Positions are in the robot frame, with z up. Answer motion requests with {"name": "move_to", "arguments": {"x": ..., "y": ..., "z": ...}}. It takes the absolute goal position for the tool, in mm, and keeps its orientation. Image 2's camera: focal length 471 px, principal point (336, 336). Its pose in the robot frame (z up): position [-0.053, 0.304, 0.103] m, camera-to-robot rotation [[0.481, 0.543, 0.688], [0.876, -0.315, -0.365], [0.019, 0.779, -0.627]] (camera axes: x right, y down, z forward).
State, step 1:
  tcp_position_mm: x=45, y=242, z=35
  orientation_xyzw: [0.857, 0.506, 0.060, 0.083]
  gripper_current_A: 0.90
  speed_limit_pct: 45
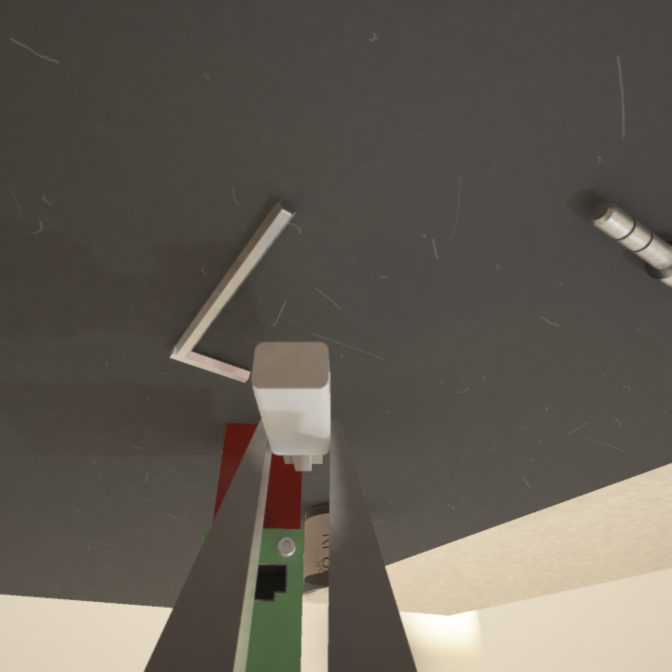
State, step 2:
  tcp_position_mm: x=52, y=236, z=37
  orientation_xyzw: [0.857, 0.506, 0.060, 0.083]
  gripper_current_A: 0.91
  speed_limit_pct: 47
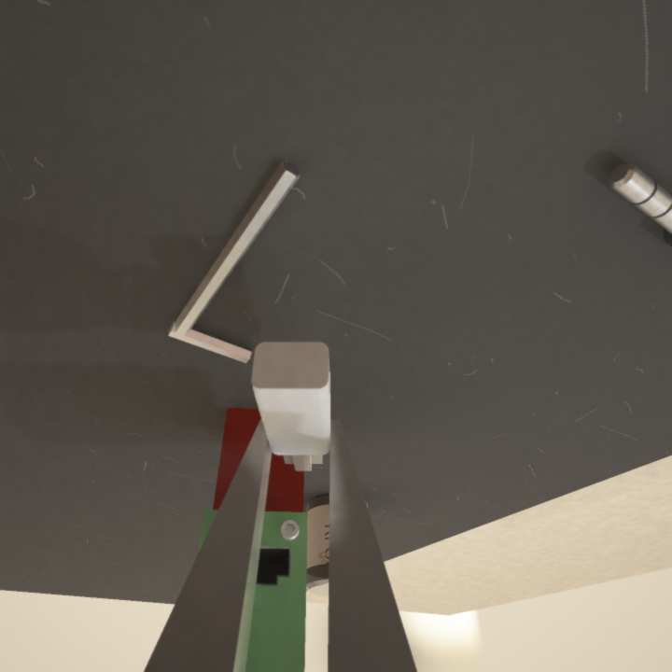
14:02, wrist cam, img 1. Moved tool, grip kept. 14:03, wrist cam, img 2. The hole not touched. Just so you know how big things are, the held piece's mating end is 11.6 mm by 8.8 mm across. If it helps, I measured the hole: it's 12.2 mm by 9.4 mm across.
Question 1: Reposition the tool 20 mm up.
{"name": "move_to", "arguments": {"x": 52, "y": 236, "z": 57}}
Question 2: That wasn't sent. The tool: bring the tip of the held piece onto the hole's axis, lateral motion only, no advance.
{"name": "move_to", "arguments": {"x": 47, "y": 229, "z": 67}}
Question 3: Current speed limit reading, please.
47%
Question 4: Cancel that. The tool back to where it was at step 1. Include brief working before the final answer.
Now at x=52, y=236, z=37
Move by x=-7, y=6, z=-2
x: 52 - 7 = 45
y: 236 + 6 = 242
z: 37 - 2 = 35
Answer: {"name": "move_to", "arguments": {"x": 45, "y": 242, "z": 35}}
